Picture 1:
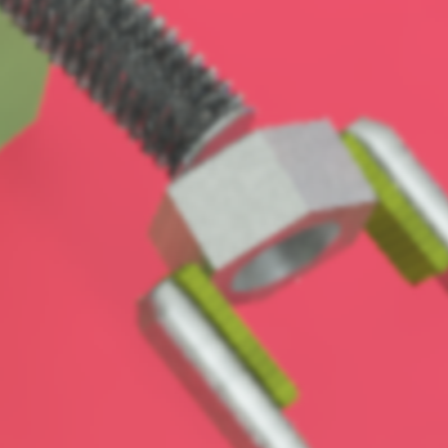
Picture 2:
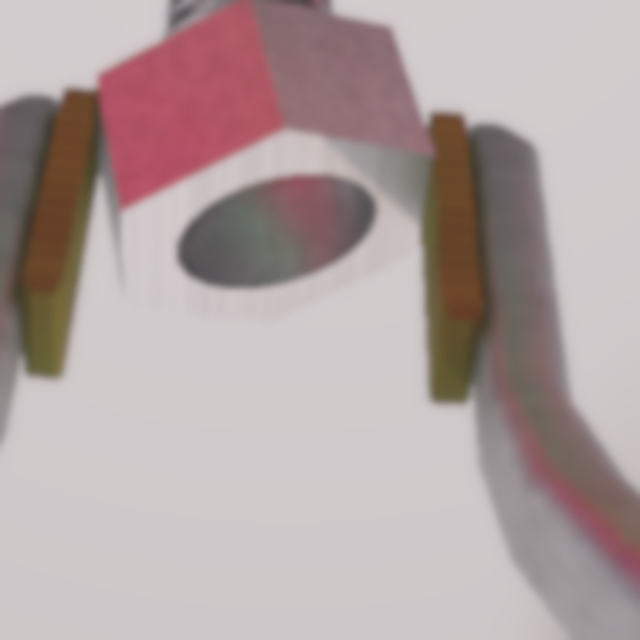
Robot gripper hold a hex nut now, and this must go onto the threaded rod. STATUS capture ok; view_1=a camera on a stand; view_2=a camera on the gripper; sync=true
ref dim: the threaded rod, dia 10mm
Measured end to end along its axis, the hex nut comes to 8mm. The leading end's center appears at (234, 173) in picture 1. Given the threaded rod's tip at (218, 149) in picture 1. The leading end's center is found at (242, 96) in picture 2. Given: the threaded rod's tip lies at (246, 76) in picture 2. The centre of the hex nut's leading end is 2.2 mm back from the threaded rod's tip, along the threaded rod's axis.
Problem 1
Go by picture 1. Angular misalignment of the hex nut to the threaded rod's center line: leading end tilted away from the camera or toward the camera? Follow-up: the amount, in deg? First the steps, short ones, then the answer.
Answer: If it were straight, the hex nut would be seen about 78° from end-on
It's seen about 73° from end-on
Its rear end leans 78 - 73 = 5° toward the camera, so its leading end points away from the camera
Answer: Away, 5°

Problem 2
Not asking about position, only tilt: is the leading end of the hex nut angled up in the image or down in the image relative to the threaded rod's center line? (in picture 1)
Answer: Up

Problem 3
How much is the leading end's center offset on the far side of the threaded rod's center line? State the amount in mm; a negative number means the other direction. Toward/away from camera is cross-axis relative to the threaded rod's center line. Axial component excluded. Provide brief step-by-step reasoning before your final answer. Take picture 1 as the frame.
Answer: Picture 1: leading end at (234, 173), threaded rod at (218, 149)
Picture 2: leading end at (242, 96), threaded rod at (246, 76)
Let g be the gap along the axis, d the offset away from picture 1's camera, and s the offset downward in picture 1
s ≈ 0.5 mm
In picture 1 it looks 2.4 mm out along the axis: 0.98 g + 0.21 d = 2.4
In picture 2 it looks 1.1 mm out along the axis: 0.83 g - 0.5 d - 0.25 s = 1.1
Solving: g = 2.2 mm, d = 1.2 mm
Answer: 1.2
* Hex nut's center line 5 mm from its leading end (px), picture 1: (264, 222)
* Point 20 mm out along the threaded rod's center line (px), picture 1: (388, 315)
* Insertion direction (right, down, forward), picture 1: [-0.64, -0.65, 0.41]
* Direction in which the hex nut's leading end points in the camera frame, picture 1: [-0.42, -0.78, 0.47]
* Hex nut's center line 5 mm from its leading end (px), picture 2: (262, 175)
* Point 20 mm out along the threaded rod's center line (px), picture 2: (226, 428)
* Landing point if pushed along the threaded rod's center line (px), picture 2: (244, 62)
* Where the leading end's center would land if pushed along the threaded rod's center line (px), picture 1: (216, 155)
